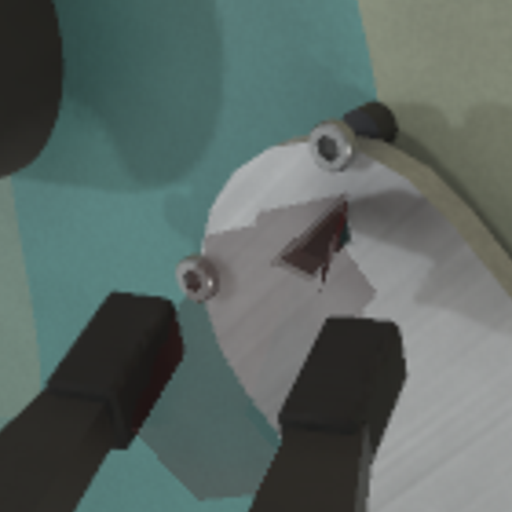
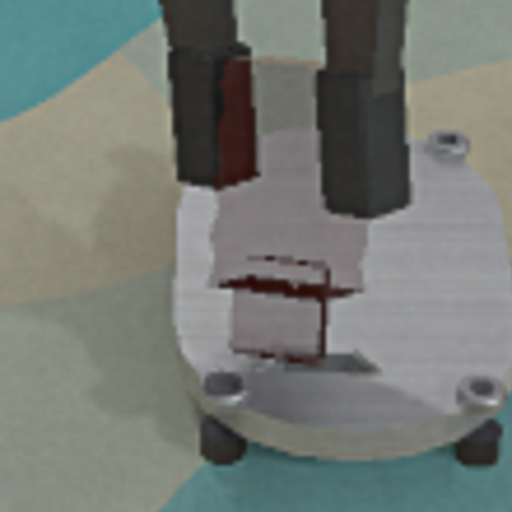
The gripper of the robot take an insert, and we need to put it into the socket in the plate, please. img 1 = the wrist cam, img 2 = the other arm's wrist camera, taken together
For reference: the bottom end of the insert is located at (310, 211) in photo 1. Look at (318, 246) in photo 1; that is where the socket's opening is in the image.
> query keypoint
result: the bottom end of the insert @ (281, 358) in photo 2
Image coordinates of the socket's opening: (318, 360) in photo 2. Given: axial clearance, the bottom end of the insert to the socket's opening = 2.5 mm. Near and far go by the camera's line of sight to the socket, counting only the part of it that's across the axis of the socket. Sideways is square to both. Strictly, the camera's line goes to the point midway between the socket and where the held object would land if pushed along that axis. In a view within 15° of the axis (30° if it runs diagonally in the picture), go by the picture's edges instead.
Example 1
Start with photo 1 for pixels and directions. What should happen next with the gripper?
Tilt the insert's rear end 28.5 deg up in the image, pivoting on its tip. Roll it 26.8 deg counterclockwise, as seen from its rear end. Move the insert 3.4 mm down in the image and 3.6 mm away from the camera. Then slide it straight in.
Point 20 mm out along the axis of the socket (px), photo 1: (197, 313)
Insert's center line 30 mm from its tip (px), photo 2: (301, 81)
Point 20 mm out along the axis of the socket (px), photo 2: (323, 210)
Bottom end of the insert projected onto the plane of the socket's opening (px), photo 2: (280, 375)
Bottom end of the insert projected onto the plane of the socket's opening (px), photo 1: (324, 204)

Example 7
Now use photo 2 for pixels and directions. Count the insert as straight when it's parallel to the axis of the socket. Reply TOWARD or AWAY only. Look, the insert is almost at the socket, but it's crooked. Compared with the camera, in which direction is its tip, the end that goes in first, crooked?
TOWARD

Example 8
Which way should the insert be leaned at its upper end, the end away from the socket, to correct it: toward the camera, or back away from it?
Toward the camera
